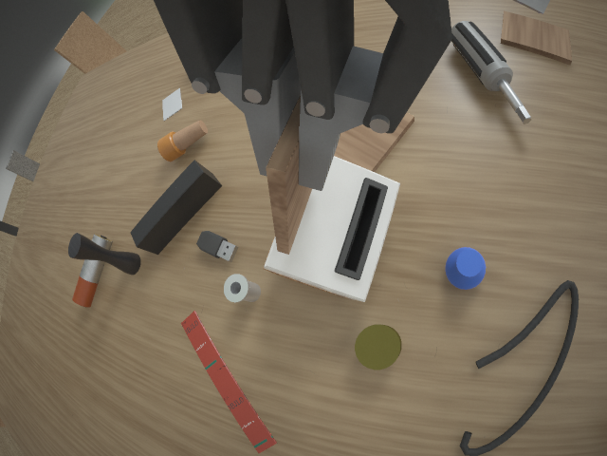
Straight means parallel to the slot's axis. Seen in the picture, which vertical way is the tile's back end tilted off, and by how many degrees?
Up, 16°
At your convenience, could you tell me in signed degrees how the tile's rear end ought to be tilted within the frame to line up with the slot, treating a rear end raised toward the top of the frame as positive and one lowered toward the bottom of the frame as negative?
-16°
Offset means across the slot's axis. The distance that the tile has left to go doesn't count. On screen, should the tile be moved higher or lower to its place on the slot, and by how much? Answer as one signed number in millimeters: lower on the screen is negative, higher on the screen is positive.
-5.9 mm
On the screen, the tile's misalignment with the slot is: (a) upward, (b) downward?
(a) upward
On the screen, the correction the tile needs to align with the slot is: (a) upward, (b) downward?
(b) downward
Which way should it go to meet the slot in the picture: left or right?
Right
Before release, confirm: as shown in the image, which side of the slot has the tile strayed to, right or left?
Left
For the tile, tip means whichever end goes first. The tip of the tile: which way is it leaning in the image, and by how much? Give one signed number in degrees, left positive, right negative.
-5°
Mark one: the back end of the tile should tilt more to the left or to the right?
right
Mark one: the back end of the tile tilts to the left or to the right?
left
